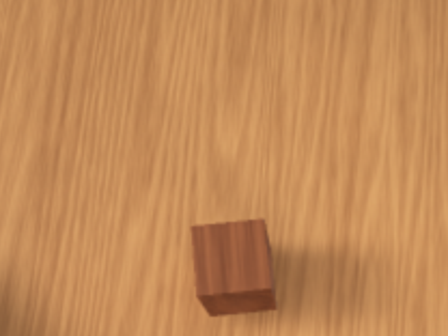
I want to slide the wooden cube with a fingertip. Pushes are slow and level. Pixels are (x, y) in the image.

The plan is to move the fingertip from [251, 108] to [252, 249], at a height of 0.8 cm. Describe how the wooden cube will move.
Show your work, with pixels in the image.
In the image, it goes mostly down.
The center of mass is at [235, 269]. Projected to the push's height, it's at [237, 273].
The push's line passes right of the center of mass.
Pushing down, right of the center of mass, turns it clockwise.
Answer: It slides, and turns clockwise by about 25° (seen from above).
